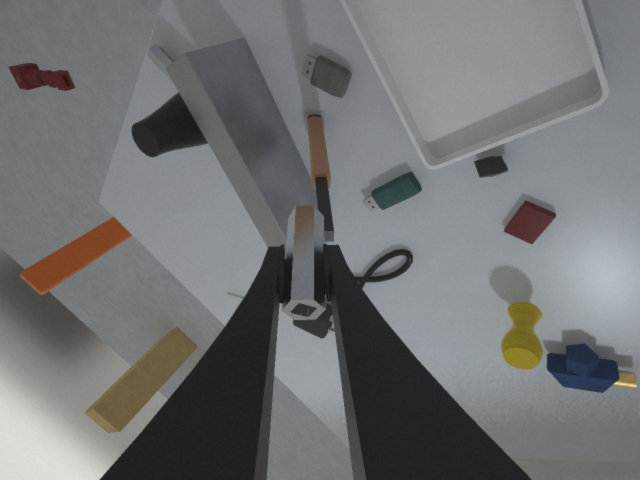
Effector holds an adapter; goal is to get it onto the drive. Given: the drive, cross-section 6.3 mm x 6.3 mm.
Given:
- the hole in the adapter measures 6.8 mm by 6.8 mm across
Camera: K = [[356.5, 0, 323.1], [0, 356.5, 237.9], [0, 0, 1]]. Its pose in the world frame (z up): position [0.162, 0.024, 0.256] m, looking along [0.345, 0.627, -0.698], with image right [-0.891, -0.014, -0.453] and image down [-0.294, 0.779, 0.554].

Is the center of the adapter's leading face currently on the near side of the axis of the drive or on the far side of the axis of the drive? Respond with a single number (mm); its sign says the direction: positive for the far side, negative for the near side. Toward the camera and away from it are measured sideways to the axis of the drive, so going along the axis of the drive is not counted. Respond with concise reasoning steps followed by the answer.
Leading end at (306, 216), drive at (327, 236)
Gap along the axis ≈ 11.0 mm
Pushed straight on, it lands at (305, 201)
Its miss has a component of 36.4 px to the near side
Scale that way ≈ 1.83 px/mm
Offset = 36.4 / 1.83 = 19.9 mm
Final answer: -19.9
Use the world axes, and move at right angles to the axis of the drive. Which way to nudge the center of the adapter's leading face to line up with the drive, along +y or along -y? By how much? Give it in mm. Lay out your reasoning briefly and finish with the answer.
Move right ≈ 8.4 mm, along [-0.86, -0.07, -0.51]
Move to the far side ≈ 20.0 mm, along [-0.06, 1.00, -0.03]
y: 8.4 × -0.07 + 20.0 × 1.0 = 19.4 mm
Final answer: 19.4 mm +y
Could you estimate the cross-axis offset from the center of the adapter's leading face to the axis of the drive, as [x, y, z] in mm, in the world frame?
[-8.4, 19.4, -4.9]
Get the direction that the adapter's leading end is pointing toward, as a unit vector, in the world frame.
[0.46, -0.16, -0.87]
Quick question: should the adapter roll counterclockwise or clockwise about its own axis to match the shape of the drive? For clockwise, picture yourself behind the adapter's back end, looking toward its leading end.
counterclockwise
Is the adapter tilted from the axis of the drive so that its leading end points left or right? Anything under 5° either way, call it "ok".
ok
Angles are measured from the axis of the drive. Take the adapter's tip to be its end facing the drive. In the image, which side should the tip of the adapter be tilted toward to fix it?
Left
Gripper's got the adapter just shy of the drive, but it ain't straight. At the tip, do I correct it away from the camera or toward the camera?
Away
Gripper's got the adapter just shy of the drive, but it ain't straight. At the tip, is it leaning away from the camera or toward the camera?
Toward
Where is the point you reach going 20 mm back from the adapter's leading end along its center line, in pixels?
(305, 255)
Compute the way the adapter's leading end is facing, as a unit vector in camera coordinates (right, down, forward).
[-0.02, -0.75, 0.67]
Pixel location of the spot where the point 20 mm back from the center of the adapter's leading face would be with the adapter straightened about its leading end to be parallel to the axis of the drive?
(307, 248)
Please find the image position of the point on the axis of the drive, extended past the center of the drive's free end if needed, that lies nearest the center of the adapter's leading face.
(328, 252)
